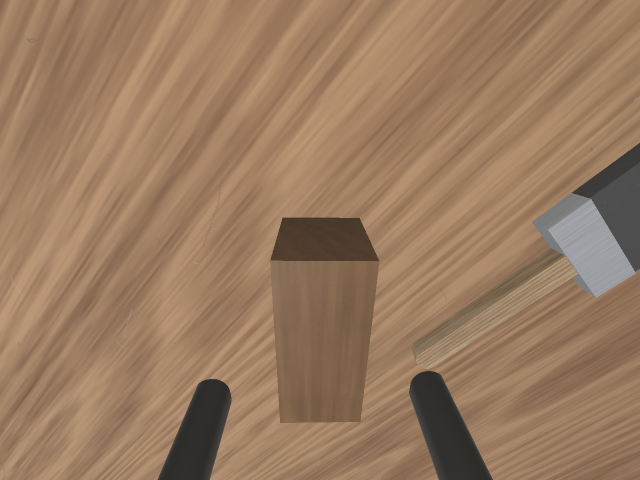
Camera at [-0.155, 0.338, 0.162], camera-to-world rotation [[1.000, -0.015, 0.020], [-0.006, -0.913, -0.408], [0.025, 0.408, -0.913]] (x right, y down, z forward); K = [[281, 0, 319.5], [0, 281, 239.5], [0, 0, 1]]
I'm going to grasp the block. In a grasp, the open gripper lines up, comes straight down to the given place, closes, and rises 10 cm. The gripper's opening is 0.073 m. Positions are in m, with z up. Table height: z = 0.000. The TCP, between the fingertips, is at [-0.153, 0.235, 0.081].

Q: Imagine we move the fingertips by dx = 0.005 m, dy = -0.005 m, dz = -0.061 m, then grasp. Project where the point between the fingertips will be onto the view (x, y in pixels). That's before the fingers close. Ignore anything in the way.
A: [326, 306]

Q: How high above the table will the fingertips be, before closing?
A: 0.020 m

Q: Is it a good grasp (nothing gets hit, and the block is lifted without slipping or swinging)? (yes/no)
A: yes

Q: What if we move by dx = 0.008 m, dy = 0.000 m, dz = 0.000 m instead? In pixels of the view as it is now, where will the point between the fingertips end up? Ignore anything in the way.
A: [339, 388]

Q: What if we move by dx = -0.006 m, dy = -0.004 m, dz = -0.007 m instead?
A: [306, 381]
